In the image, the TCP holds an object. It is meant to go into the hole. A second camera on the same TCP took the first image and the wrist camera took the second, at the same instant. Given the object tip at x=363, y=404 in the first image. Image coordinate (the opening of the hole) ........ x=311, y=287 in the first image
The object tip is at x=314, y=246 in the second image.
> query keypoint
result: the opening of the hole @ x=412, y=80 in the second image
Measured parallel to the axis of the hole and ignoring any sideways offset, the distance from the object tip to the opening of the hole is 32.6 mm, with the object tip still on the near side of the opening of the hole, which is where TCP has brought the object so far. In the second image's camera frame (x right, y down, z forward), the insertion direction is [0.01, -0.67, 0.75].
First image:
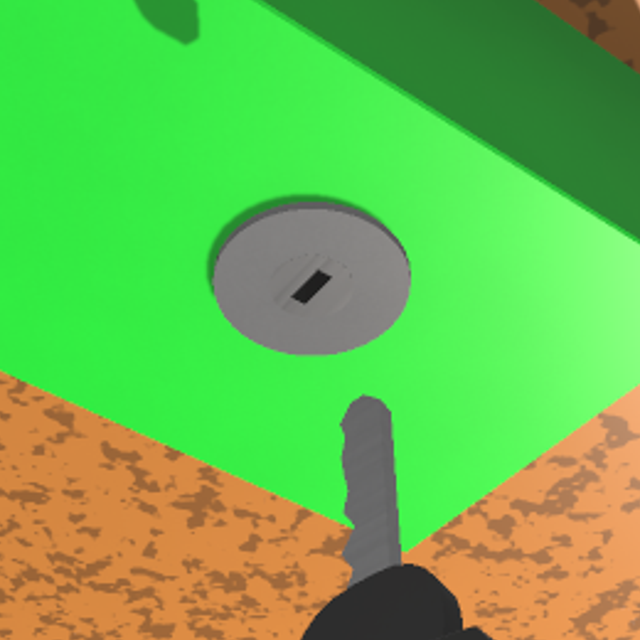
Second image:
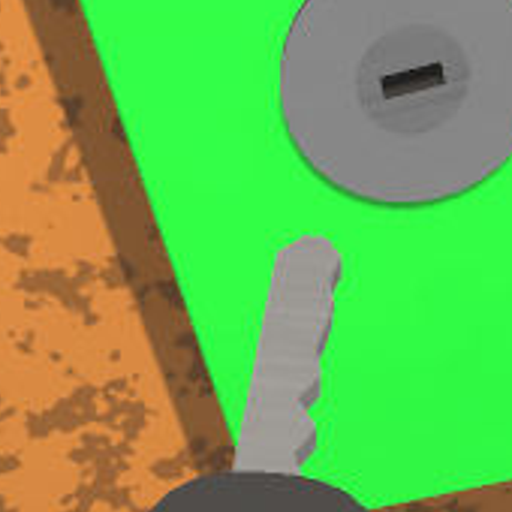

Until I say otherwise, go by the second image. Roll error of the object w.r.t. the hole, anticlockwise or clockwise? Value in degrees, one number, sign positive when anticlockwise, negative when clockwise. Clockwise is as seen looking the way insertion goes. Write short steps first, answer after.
Across its leading end, its midline runs from x=304, y=245 to x=325, y=247
Matched to the hole, that would run from x=304, y=248 to x=324, y=244
So it's rolled about 15° clockwise
So: -15

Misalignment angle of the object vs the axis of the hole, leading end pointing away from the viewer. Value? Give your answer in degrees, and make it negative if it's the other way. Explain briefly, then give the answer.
Leading end at x=314, y=246
30 mm back along its center line: x=277, y=457
If it were straight, that would be at x=323, y=422
The difference has a component of 32.8 px away from the viewer
At about 9.57 px/mm, that's 32.8 / 9.57 = 3.4 mm
Its rear end leans asin(3.4 / 30) = 7° that way, so its leading end points toward the viewer
So: -7

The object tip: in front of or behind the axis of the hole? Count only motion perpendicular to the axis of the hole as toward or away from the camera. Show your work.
The second image: leading end at x=314, y=246, hole at x=412, y=80
The first image: leading end at x=363, y=404, hole at x=311, y=287
Let g be the gap along the axis, d the offset away from the second image's camera, and s the offset to the right in the second image
s ≈ -12.1 mm
In the second image it looks 13.2 mm out along the axis: 0.4 g + 0.91 d + 0.07 s = 13.2
In the first image it looks 14.9 mm out along the axis: 0.68 g - 0.48 d + 0.55 s = 14.9
Solving: g = 32.5 mm, d = 1.1 mm
So: behind

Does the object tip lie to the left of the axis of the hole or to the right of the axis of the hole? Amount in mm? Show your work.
Leading end at x=314, y=246, hole at x=412, y=80
Gap along the axis ≈ 32.6 mm
Pushed straight in, it lands at x=307, y=105
Its miss has a component of 107.4 px to the left
Scale that way ≈ 8.85 px/mm
Offset = 107.4 / 8.85 = 12.1 mm
So: 12.1 mm left
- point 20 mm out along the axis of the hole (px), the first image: x=308, y=383
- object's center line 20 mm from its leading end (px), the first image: x=367, y=506
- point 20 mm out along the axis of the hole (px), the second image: x=426, y=160
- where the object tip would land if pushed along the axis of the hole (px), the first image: x=362, y=237
